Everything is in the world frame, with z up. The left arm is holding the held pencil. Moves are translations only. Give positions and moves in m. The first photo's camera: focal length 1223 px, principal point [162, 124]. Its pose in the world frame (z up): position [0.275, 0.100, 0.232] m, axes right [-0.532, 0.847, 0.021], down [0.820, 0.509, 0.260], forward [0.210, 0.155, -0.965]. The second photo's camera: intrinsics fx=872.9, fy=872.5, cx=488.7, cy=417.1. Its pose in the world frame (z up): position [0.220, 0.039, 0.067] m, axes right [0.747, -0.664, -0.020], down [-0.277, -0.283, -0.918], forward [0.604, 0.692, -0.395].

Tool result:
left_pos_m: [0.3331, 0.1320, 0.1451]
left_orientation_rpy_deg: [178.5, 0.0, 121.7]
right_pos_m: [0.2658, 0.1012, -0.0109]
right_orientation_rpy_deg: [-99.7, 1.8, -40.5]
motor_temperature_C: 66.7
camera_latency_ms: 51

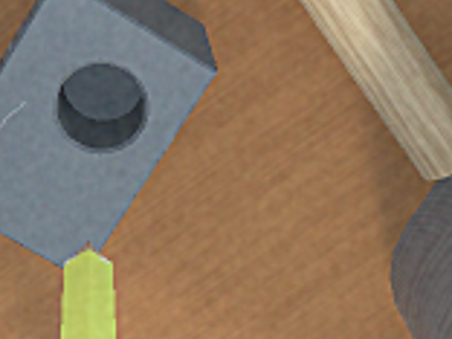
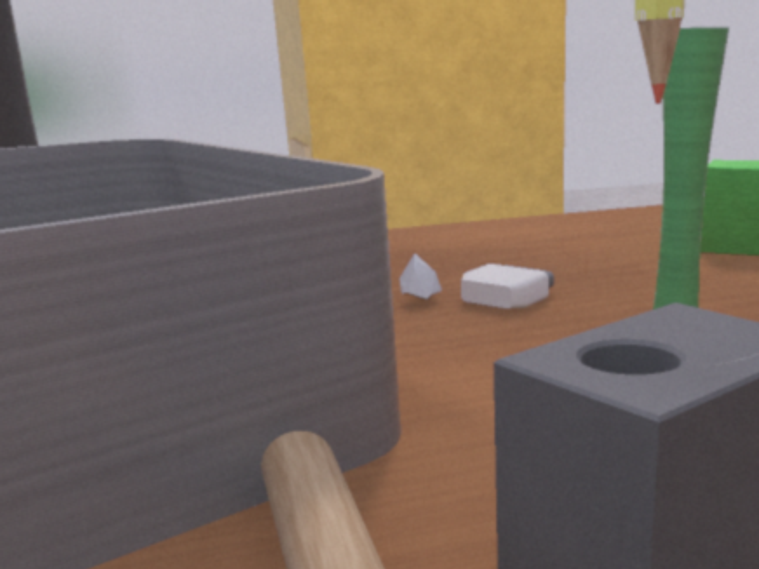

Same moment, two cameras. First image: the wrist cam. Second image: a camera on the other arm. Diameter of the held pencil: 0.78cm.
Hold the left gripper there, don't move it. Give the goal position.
[0.3331, 0.1320, 0.1451]
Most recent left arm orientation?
[178.5, 0.0, 121.7]
